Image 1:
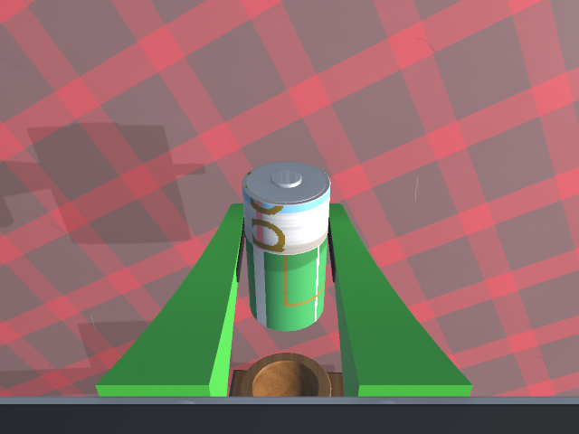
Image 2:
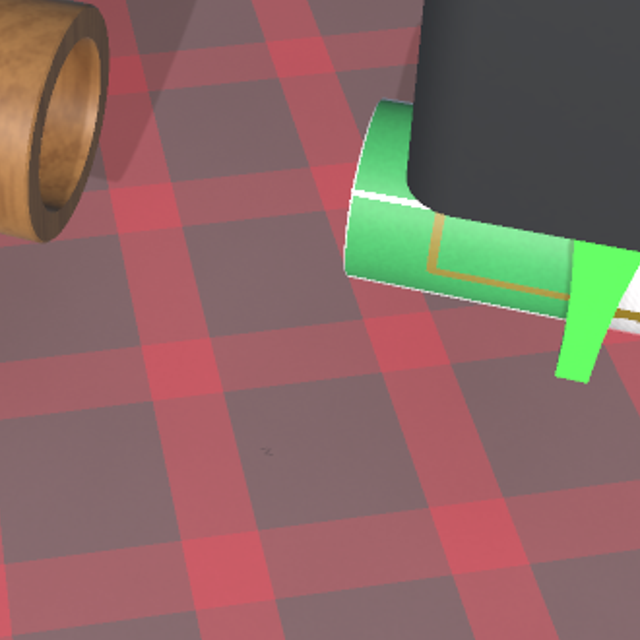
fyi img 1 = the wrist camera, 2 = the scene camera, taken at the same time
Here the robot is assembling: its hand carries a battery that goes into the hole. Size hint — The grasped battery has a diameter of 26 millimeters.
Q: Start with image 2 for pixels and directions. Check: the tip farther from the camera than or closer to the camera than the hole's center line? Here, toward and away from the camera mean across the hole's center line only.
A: Closer

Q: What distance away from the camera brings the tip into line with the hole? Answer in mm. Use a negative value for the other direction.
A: 2.0

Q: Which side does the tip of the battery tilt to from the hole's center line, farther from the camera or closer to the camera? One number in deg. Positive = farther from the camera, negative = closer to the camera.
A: 3

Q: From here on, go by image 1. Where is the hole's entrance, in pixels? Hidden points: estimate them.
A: (285, 386)

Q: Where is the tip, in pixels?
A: (286, 304)

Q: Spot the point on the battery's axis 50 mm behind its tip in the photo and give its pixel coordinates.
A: (286, 180)

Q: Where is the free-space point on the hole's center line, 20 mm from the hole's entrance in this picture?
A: (284, 351)

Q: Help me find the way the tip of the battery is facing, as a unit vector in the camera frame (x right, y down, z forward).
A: [0.00, 0.83, 0.56]

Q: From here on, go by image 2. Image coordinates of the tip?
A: (363, 187)

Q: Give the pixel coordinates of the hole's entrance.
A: (71, 125)

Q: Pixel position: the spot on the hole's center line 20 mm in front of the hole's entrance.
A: (197, 153)

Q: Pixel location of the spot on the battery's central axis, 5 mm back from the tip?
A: (398, 193)

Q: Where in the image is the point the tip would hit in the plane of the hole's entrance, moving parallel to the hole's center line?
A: (67, 123)

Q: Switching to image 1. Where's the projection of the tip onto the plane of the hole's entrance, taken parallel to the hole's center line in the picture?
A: (288, 389)
